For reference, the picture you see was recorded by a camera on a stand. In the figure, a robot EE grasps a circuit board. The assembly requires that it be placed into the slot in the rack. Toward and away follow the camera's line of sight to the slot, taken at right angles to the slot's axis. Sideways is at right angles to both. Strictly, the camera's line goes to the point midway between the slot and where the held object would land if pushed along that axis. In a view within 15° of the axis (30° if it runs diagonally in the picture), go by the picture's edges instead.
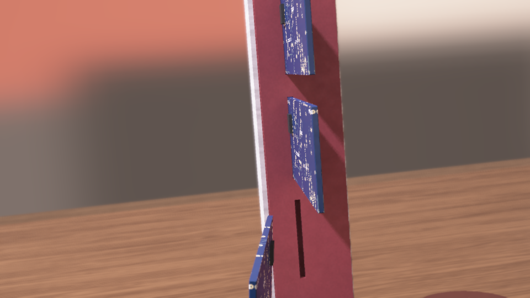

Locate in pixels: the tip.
(269, 258)
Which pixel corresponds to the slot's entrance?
(300, 239)
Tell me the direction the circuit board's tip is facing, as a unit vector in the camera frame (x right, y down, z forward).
[0.07, -0.12, 0.99]
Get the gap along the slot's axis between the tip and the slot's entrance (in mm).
21.8 mm
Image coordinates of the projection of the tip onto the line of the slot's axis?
(308, 257)
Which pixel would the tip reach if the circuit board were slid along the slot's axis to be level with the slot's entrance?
(264, 240)
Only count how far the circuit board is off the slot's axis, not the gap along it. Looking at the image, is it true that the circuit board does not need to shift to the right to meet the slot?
No
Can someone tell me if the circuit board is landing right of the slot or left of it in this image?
It's landing left of it.
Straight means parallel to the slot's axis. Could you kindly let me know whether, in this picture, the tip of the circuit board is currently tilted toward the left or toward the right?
The tip is tilted toward the right.
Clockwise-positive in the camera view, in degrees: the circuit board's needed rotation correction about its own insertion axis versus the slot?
-5°
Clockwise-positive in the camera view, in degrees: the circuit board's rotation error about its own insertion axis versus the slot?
5°
